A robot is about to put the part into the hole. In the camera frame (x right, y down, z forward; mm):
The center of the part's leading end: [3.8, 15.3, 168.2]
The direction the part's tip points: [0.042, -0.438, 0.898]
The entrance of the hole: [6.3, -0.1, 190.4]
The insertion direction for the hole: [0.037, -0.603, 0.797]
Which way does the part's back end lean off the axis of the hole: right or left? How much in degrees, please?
0 degrees
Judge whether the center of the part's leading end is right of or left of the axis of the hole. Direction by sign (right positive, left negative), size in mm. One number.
-1.5
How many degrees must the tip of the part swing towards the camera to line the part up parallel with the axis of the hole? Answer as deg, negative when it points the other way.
11
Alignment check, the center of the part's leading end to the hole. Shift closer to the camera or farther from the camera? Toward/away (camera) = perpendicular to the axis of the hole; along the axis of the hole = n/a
Farther
